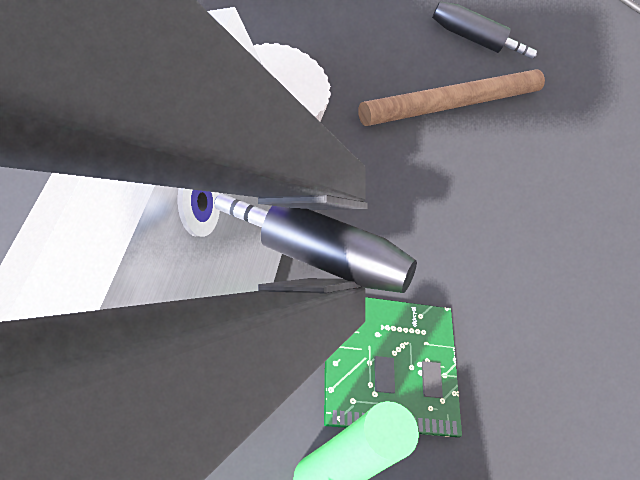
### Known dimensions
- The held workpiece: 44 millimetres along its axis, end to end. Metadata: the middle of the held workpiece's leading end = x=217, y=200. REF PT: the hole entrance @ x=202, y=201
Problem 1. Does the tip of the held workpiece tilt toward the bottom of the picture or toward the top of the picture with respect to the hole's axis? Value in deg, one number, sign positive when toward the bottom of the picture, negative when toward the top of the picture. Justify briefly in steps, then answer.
Tip at x=217, y=200
30 mm back along its center line: x=344, y=251
If it were straight, that would be at x=353, y=196
The difference has a component of 53.9 px toward the bottom of the picture
At about 5.18 px/mm, that's 53.9 / 5.18 = 10.4 mm
Its tail end leans asin(10.4 / 30) = 20° that way, so its tip points toward the top of the picture
Answer: -20
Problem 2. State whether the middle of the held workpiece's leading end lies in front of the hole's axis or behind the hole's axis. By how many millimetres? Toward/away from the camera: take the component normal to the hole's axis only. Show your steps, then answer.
Tip at x=217, y=200, hole at x=202, y=201
Gap along the axis ≈ 5.2 mm
Pushed straight in, it lands at x=196, y=201
Its miss has a component of 5.9 px toward the viewer
Scale that way ≈ 2.54 px/mm
Offset = 5.9 / 2.54 = 2.3 mm
Answer: In front, 2.3 mm
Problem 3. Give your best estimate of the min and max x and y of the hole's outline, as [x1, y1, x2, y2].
[196, 192, 207, 211]
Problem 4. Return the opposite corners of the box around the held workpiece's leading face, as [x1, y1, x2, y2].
[214, 195, 221, 206]
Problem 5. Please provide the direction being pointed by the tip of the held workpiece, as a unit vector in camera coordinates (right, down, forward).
[-0.87, -0.35, 0.34]
